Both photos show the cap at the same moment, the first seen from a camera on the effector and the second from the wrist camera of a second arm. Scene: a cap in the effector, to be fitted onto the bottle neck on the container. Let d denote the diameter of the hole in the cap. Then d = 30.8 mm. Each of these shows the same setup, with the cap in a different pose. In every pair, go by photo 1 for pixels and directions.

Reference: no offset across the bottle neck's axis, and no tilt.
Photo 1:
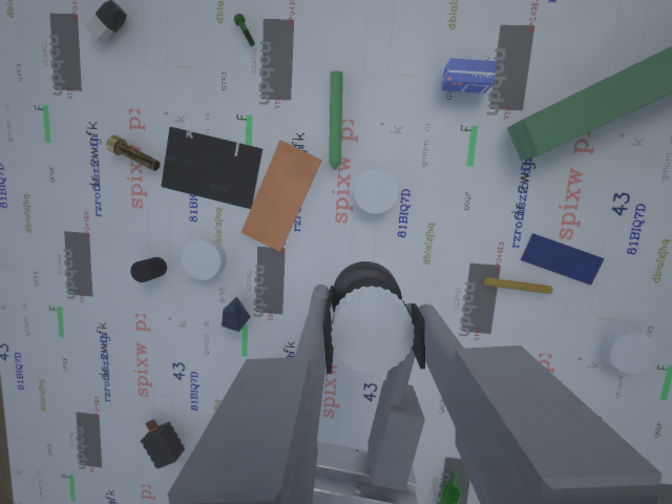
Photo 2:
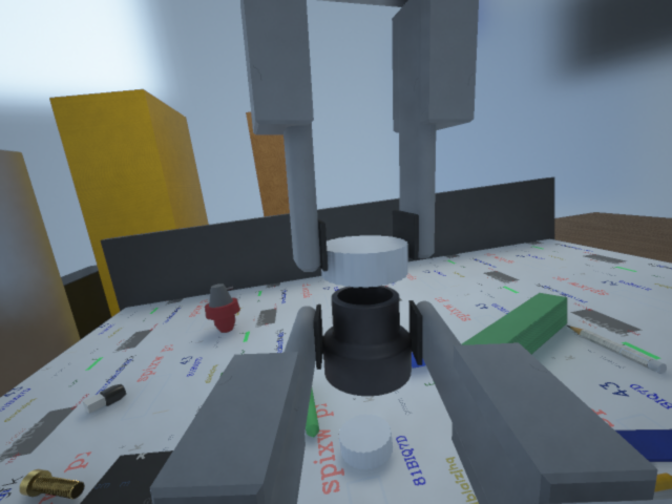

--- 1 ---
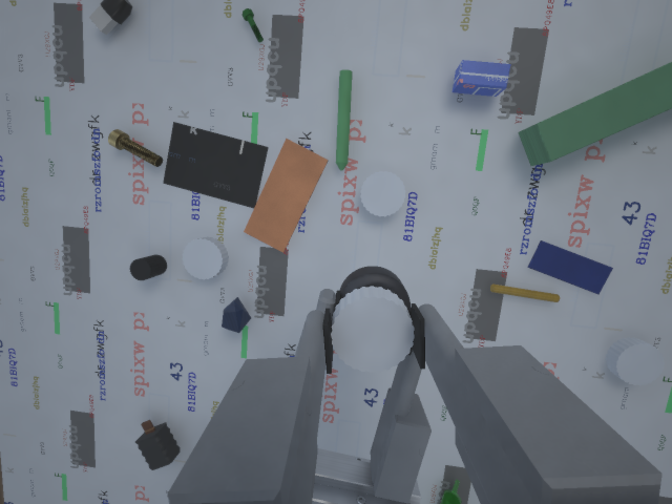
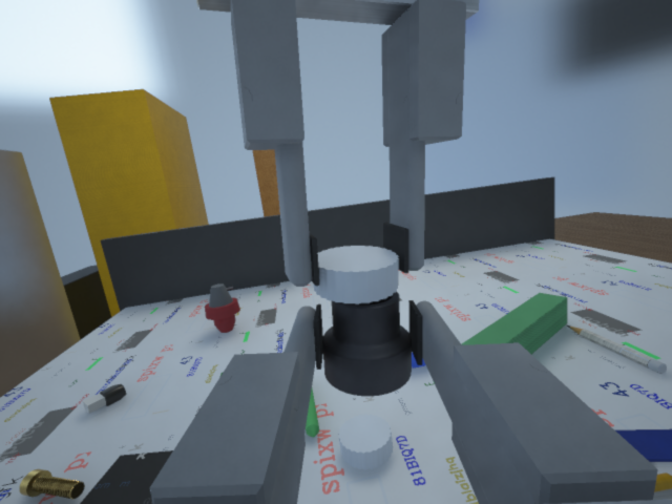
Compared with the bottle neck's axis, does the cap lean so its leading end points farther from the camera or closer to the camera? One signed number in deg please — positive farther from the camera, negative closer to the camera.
-4
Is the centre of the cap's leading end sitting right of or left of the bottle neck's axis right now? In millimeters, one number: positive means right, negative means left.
-3
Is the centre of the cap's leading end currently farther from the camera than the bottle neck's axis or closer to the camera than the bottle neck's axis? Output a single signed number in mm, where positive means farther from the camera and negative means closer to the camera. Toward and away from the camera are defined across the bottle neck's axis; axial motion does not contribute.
-3
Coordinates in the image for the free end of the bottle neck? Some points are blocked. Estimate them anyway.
x=377, y=322
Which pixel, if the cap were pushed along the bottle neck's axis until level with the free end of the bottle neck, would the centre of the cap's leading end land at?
x=370, y=319
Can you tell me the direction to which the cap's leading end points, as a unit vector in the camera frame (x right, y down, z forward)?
[0.02, -0.25, 0.97]

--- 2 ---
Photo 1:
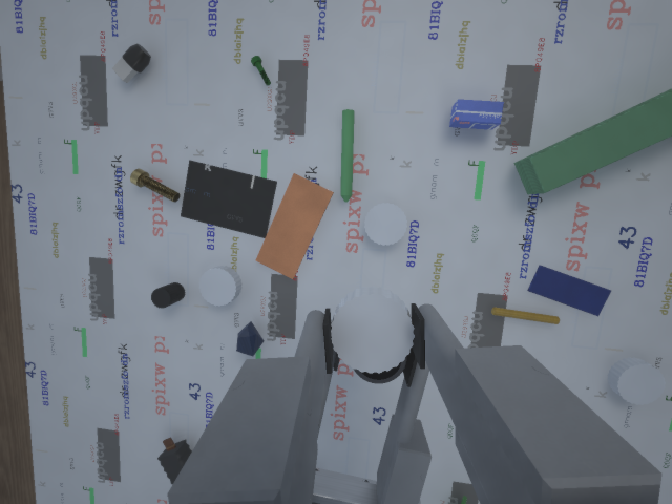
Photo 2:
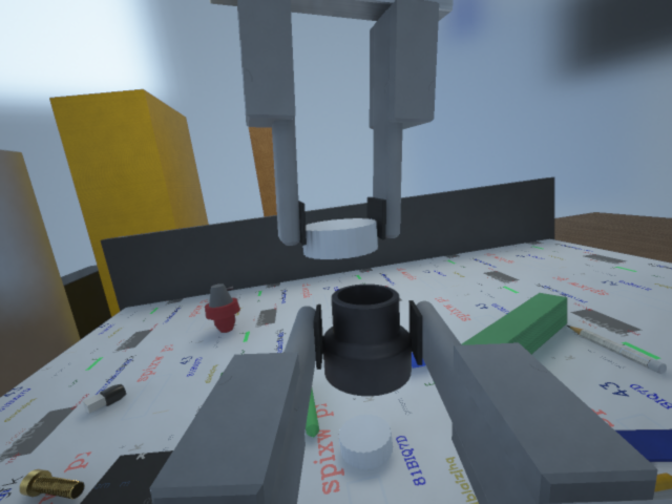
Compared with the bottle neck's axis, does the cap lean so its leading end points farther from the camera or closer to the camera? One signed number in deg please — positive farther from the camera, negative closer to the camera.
1
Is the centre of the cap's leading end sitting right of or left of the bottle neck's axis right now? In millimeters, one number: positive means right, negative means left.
-1
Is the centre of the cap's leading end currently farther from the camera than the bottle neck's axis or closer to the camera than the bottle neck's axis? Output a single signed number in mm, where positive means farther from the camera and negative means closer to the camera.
-26
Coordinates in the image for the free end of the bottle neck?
x=378, y=358
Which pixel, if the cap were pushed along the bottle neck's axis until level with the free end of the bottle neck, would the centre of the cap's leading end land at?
x=370, y=312
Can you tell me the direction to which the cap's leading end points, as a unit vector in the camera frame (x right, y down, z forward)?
[0.08, -0.17, 0.98]

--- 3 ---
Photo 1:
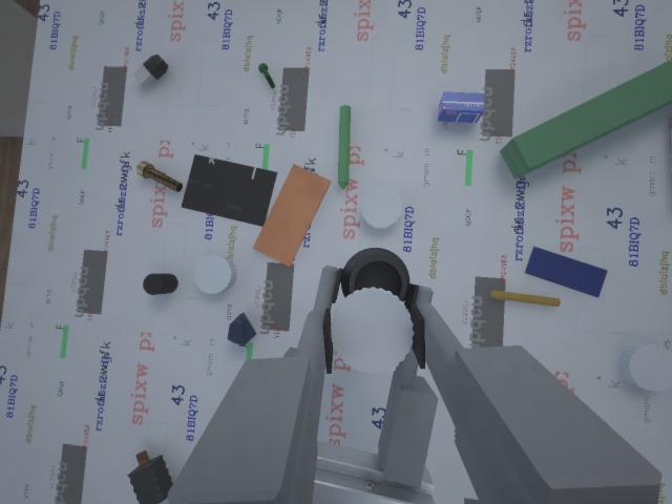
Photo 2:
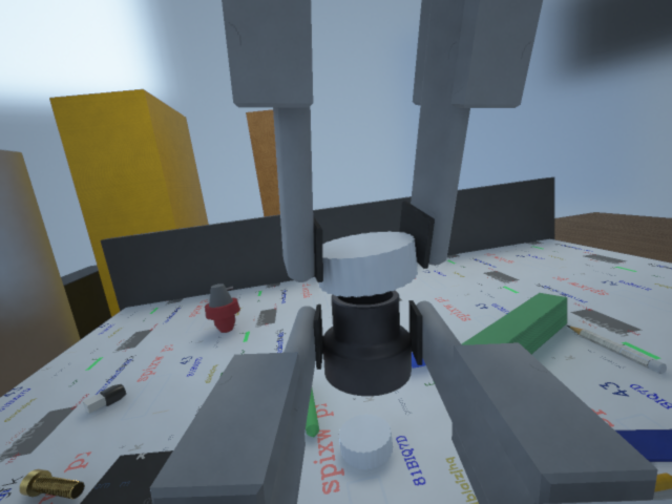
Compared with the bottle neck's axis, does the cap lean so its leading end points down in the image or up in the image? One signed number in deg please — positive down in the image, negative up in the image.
0
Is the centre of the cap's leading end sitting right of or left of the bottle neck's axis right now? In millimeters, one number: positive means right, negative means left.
-4
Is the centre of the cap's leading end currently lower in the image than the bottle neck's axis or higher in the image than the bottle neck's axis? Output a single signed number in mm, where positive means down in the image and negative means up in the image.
19
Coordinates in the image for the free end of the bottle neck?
x=378, y=284
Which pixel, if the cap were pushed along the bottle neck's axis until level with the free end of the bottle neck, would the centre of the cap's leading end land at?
x=370, y=320
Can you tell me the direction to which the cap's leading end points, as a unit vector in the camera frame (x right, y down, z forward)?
[0.14, 0.03, 0.99]

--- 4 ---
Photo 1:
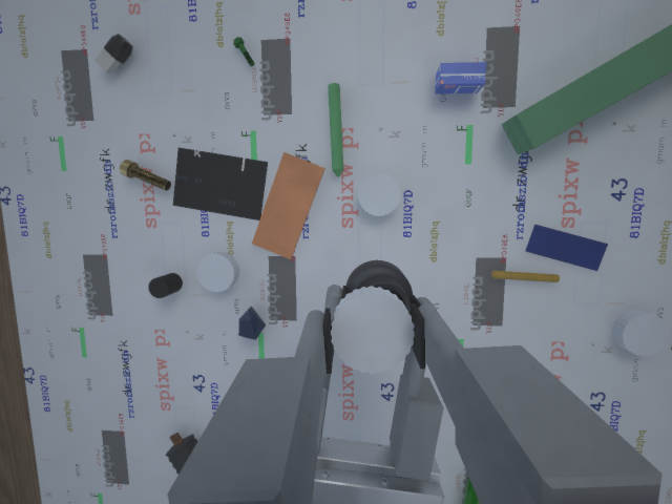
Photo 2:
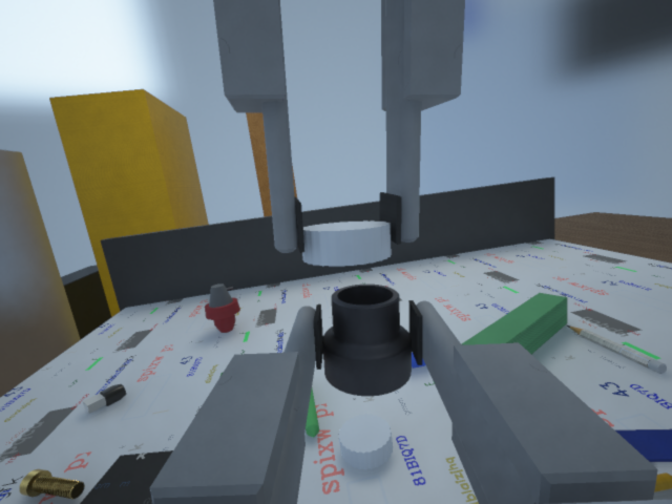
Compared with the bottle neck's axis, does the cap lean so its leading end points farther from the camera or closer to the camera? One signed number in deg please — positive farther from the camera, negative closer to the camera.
3
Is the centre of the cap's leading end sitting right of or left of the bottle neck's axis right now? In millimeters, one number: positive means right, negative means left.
-7
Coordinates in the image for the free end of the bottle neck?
x=382, y=310
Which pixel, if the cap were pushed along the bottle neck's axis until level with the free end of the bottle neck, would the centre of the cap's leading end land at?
x=368, y=311
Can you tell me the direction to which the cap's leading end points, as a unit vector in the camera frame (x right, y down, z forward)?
[0.03, -0.11, 0.99]
